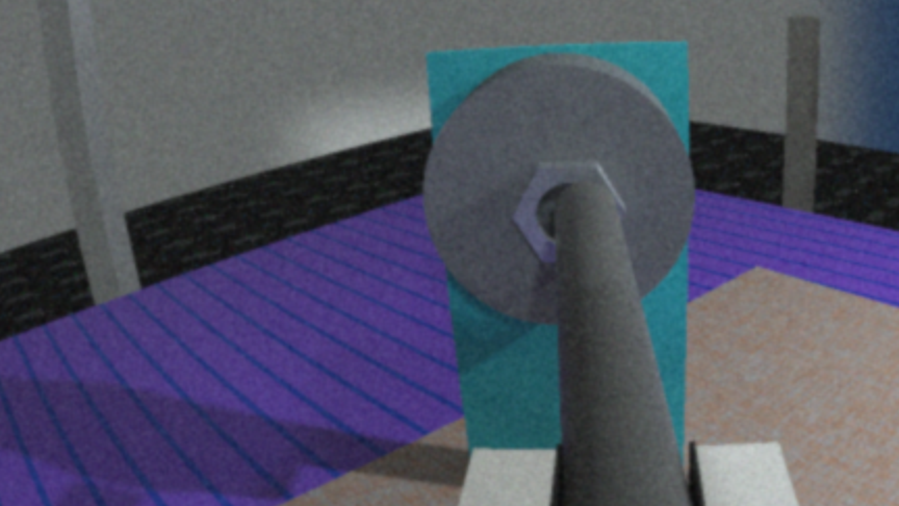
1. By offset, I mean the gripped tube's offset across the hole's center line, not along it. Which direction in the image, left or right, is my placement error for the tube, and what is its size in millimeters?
Right, 4.6 mm

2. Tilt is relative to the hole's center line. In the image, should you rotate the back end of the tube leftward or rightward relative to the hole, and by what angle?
Leftward, 2.5°

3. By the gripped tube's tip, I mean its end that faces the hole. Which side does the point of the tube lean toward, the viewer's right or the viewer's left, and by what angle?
The viewer's left, 2.5°

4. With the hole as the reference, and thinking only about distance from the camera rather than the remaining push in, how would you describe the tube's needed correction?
Further from the camera

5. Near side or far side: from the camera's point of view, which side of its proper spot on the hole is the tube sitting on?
Near side

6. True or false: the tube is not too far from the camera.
True
